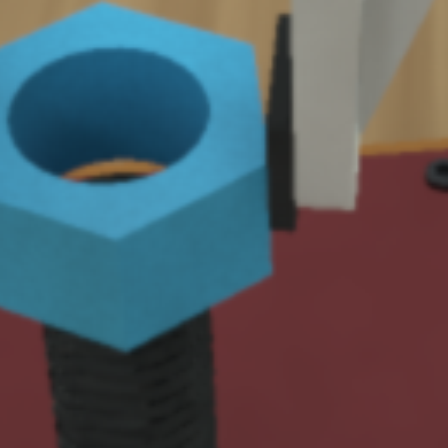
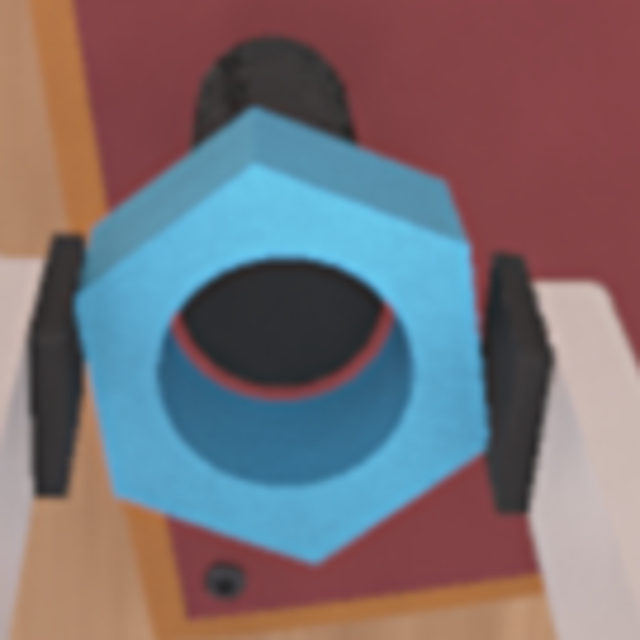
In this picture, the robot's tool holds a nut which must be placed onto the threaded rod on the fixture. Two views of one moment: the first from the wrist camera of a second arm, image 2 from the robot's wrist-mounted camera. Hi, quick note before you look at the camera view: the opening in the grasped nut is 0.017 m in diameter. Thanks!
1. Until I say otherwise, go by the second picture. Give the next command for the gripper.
It's lined up and straight, so guide it straight on.
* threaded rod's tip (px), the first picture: [118, 229]
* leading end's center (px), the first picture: [118, 227]
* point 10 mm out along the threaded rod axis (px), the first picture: [111, 147]
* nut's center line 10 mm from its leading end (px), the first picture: [111, 144]
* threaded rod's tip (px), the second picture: [281, 298]
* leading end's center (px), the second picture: [281, 297]
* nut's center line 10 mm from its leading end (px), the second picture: [284, 353]
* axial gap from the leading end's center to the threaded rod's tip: 0 mm
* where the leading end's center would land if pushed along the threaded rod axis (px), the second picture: [281, 296]
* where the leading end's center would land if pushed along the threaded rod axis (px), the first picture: [118, 228]
